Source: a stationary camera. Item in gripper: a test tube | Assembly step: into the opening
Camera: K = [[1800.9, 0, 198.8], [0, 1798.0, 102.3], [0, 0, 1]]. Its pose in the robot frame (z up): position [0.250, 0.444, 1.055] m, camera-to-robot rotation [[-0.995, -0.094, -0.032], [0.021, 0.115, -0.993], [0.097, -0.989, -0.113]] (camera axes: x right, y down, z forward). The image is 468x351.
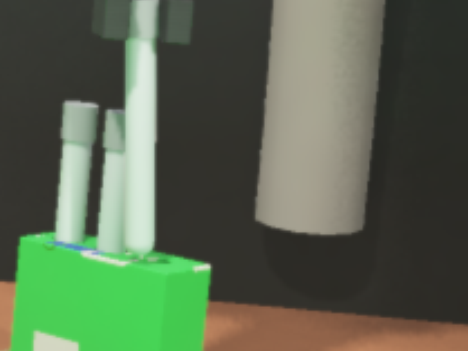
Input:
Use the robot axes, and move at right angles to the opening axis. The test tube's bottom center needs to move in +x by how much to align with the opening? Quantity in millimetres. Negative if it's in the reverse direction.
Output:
-6

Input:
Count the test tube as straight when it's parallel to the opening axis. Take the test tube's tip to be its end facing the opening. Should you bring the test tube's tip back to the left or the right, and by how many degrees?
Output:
The left, 5°

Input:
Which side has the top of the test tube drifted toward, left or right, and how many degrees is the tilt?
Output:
Left, 5°

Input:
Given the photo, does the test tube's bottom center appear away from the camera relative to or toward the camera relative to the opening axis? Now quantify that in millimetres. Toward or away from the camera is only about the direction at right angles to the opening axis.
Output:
Hard to tell from this view: probably between 22 mm toward and 5 mm toward. A closer look or another angle would help.

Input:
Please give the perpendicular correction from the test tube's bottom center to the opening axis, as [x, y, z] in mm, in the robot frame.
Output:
[-5.9, -7.6, 0.0]

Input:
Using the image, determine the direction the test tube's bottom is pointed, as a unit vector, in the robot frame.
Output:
[-0.08, -0.02, -1.00]

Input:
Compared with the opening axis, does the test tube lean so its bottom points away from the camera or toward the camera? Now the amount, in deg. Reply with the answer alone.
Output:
1° away

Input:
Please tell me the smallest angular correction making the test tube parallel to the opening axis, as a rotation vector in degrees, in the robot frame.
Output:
[1, -5, 0]
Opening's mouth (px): (154, 260)
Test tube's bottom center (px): (138, 255)
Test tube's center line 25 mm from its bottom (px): (139, 186)
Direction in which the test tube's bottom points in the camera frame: [-0.01, 0.99, 0.14]
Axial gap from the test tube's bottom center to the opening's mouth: 3 mm
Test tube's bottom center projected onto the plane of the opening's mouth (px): (138, 262)
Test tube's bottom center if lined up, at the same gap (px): (155, 252)
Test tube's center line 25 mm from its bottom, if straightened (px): (145, 186)
